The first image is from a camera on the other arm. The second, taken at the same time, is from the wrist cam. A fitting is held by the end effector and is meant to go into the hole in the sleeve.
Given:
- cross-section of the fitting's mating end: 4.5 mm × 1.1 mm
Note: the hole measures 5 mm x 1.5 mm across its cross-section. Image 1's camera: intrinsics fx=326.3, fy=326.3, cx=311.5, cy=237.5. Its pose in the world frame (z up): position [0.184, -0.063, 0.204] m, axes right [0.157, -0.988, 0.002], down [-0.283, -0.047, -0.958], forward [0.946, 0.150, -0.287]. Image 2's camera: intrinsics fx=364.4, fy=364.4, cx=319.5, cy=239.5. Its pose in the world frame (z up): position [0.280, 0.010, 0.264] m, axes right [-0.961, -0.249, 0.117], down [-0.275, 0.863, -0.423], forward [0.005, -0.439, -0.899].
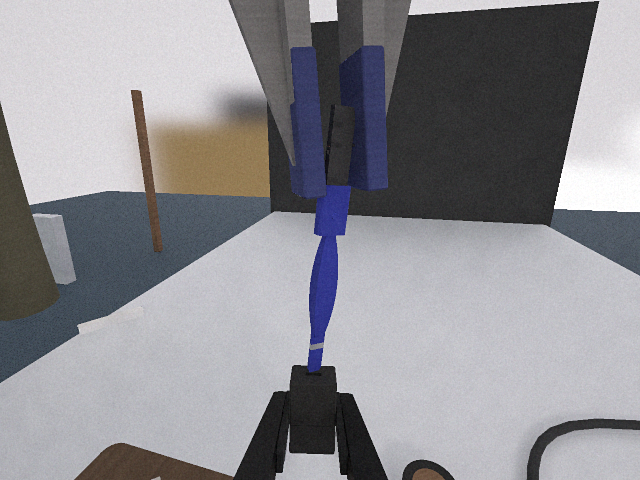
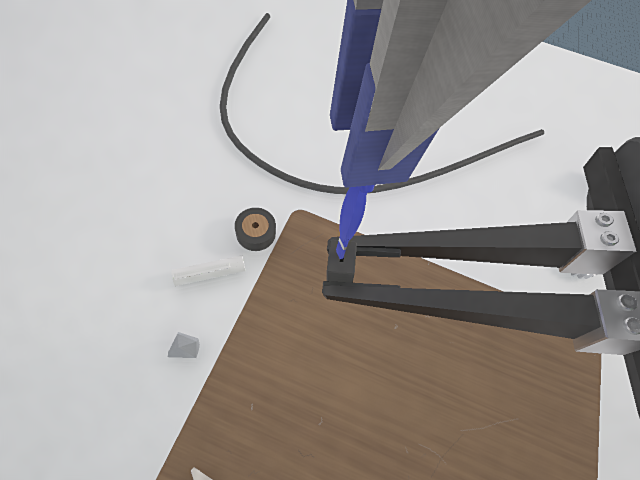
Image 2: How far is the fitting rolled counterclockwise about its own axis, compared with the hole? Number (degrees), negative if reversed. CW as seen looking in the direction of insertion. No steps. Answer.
28

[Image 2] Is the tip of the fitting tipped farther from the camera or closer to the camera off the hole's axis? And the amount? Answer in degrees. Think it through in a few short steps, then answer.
If it were straight, the fitting would be seen about 25° from end-on
It's seen about 30° from end-on
Its rear end leans 30 - 25 = 5° farther from the camera, so its tip points closer to the camera
Answer: 5° closer

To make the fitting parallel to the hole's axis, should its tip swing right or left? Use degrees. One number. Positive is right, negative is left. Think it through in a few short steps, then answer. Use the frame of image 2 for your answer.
Tip at x=339, y=255
30 mm back along its center line: x=352, y=211
If it were straight, that would be at x=342, y=216
The difference has a component of 9.5 px right
At about 3.08 px/mm, that's 9.5 / 3.08 = 3.1 mm
Its rear end leans asin(3.1 / 30) = 6° that way, so its tip points left
Answer: 6

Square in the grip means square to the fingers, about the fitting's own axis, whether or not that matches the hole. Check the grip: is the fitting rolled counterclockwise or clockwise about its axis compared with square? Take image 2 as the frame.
Counterclockwise
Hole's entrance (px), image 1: x=313, y=374
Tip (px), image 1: x=313, y=370
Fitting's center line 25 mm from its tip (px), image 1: x=321, y=299
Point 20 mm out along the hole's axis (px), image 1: x=314, y=314
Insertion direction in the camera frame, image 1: [-0.02, 0.99, 0.16]
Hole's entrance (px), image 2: x=342, y=256
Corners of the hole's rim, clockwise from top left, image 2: x=340, y=250, x=344, y=250, x=343, y=262, x=339, y=261
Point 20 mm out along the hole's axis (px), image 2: x=344, y=232
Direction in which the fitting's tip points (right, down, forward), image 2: [-0.10, 0.51, 0.85]
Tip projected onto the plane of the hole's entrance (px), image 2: x=339, y=255
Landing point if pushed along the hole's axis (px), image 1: x=313, y=372
